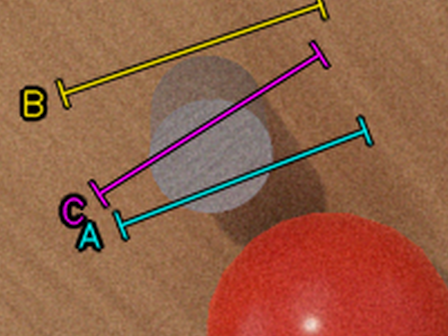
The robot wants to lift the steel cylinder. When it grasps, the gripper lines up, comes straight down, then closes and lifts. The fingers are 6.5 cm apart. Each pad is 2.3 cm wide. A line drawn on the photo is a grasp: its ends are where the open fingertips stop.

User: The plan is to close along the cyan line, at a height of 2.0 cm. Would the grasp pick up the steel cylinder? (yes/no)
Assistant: yes
